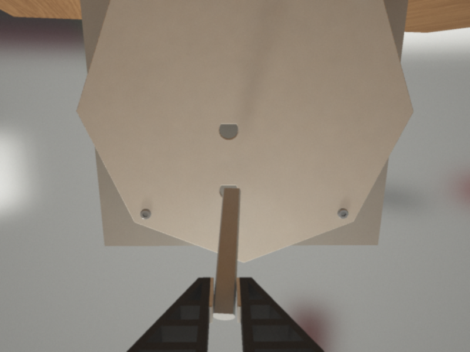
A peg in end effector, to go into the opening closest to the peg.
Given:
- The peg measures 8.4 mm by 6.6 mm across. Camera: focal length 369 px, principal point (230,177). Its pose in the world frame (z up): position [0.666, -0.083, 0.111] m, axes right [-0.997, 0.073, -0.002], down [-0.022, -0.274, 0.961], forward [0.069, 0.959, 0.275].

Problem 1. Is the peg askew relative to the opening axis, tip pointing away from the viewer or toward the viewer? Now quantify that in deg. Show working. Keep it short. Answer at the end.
Tip at (231,191)
50 mm back along its center line: (225,294)
If it were straight, that would be at (234,237)
The difference has a component of 68.5 px away from the viewer
At about 2.5 px/mm, that's 68.5 / 2.5 = 27.4 mm
Its tail end leans asin(27.4 / 50) = 33° that way, so its tip points toward the viewer
=> toward, 33 degrees
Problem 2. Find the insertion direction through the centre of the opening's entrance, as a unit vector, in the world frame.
[0.09, 1.00, 0.00]
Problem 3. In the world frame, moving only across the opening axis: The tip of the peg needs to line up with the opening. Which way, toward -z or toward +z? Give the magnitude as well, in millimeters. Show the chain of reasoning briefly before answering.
Move to the right ≈ -1.6 mm, along [-1.00, 0.09, -0.05]
Move away from the viewer ≈ 2.7 mm, along [-0.05, 0.00, 1.00]
z: -1.6 × -0.05 + 2.7 × 1.0 = 2.8 mm
=> +z, 2.8 mm
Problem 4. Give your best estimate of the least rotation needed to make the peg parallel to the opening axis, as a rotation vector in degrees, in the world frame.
[33, -3, -4]
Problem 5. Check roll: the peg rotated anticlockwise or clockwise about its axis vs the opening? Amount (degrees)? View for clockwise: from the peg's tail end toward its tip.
0 degrees
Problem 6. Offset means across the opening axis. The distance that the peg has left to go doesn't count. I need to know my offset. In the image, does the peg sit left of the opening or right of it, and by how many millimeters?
Right of it, 1.6 mm
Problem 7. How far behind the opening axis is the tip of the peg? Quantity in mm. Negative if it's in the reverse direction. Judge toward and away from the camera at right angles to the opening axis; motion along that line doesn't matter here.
-2.7
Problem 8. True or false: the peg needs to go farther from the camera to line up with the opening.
True
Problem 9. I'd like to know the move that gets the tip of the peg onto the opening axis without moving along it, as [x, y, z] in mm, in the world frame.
[1.4, -0.1, 2.7]
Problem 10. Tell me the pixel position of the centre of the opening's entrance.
(228,190)
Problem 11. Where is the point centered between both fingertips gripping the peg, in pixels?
(225,285)
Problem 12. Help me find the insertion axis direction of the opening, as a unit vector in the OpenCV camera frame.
[-0.01, -0.27, 0.96]
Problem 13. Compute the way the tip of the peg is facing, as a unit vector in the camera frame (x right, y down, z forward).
[0.06, -0.76, 0.65]
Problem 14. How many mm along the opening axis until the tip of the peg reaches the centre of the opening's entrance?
9.4 mm
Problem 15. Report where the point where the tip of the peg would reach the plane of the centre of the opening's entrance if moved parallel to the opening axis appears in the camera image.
(231,185)
